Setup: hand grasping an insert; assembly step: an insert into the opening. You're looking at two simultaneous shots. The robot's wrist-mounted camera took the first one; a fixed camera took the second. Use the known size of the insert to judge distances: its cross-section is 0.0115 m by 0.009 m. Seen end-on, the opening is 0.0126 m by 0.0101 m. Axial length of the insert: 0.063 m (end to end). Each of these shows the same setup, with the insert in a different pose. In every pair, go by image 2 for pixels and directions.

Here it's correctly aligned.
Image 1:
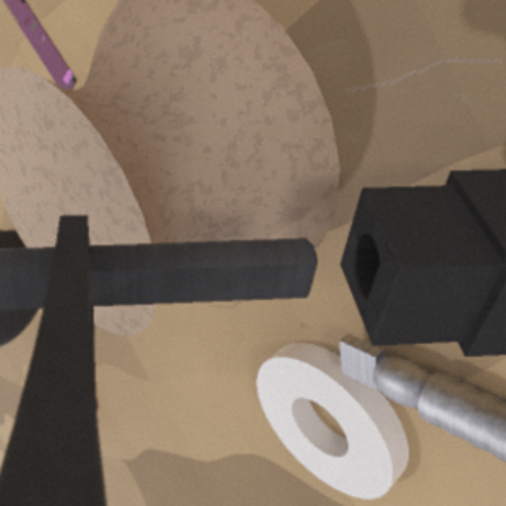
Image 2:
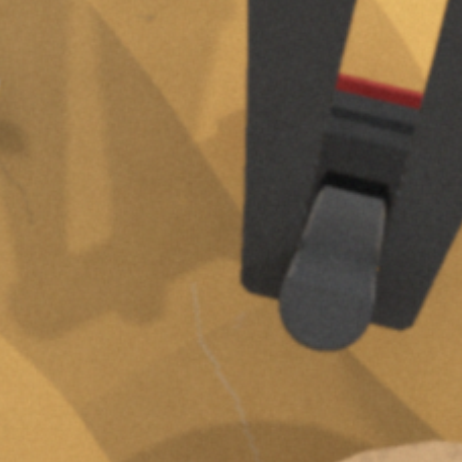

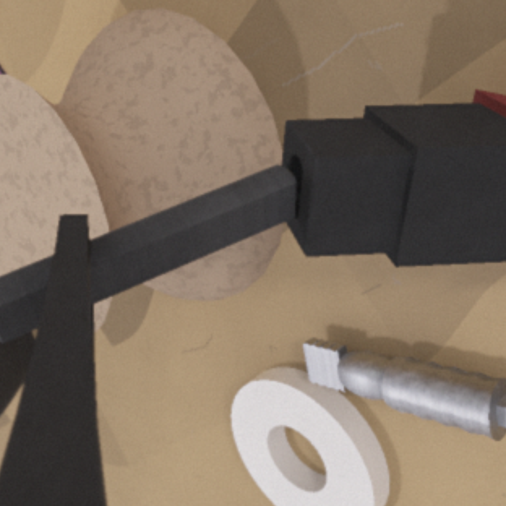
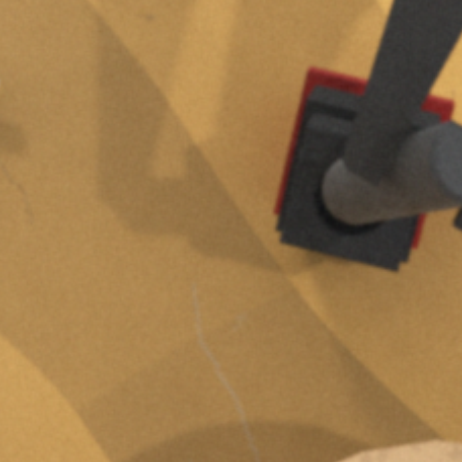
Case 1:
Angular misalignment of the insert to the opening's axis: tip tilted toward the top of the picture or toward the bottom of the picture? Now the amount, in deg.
down, 14 deg
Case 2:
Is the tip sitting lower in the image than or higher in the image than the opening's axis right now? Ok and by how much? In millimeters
higher, 2 mm
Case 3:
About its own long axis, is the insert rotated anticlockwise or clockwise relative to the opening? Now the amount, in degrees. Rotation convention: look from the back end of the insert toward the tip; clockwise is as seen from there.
clockwise, 15 deg
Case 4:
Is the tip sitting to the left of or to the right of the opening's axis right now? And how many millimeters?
0 mm
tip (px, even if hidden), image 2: (354, 190)

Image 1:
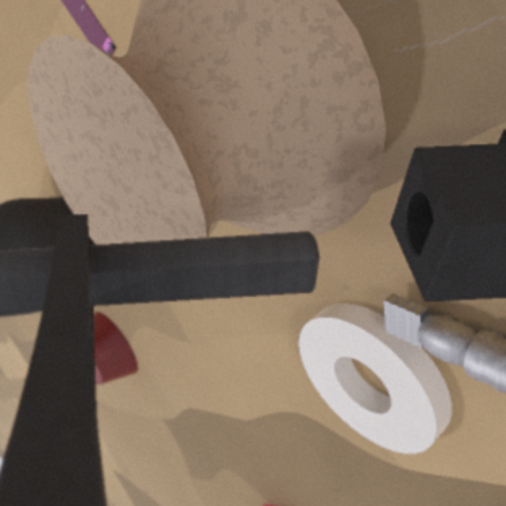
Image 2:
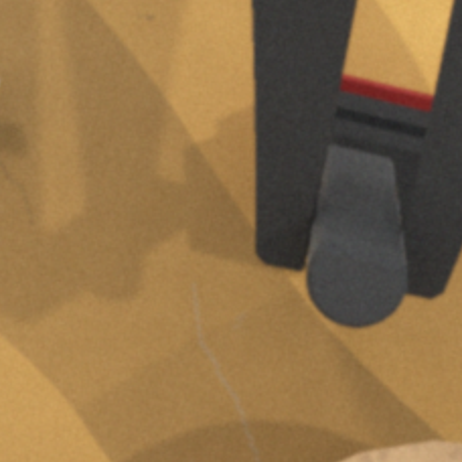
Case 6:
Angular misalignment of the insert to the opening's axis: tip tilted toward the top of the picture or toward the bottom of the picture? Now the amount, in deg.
up, 2 deg
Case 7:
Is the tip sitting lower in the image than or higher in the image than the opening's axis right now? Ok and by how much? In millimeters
higher, 9 mm
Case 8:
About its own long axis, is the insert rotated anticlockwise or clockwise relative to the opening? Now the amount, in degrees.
0 deg
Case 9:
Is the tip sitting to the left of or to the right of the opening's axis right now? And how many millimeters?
right, 1 mm
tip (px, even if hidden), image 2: (356, 170)

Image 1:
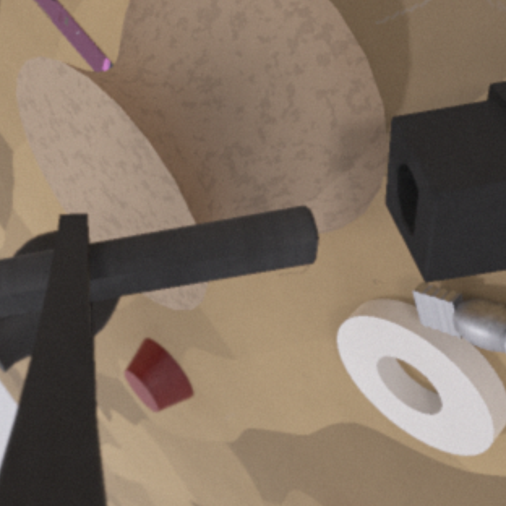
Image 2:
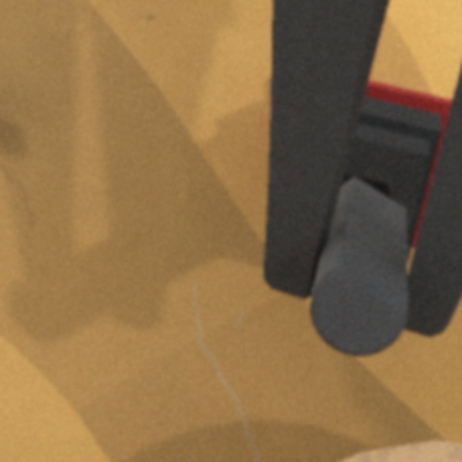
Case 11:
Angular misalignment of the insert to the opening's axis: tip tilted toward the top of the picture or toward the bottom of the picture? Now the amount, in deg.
0 deg
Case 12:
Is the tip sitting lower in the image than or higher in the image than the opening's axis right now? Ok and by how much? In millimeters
higher, 2 mm
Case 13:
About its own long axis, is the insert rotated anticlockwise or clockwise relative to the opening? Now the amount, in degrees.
clockwise, 18 deg
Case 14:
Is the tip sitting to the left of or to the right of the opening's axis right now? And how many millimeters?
right, 3 mm
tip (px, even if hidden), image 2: (369, 209)

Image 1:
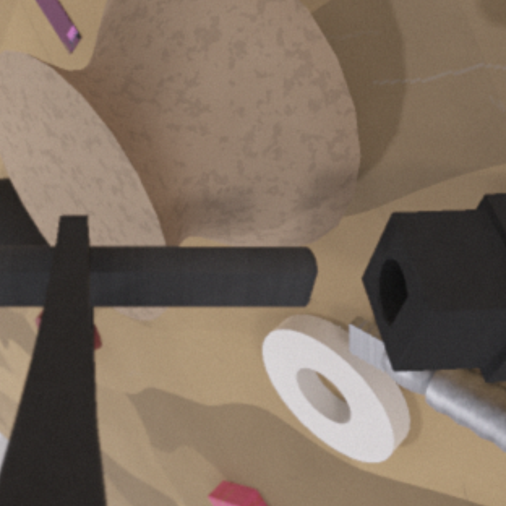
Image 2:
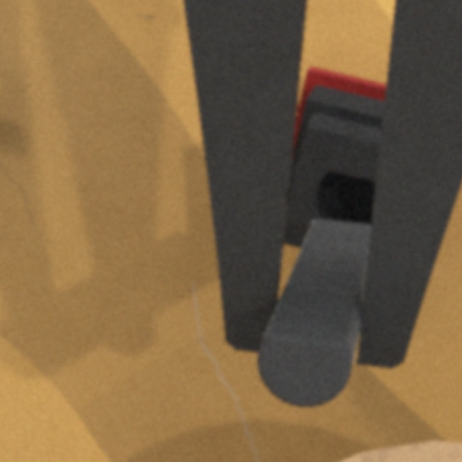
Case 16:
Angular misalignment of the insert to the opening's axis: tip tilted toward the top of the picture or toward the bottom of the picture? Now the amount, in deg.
up, 2 deg
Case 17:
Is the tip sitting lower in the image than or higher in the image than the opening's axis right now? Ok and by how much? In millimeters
lower, 4 mm
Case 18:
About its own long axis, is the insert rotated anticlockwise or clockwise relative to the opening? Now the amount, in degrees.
anticlockwise, 8 deg
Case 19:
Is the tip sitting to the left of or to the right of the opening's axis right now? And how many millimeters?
left, 1 mm
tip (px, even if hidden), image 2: (343, 240)
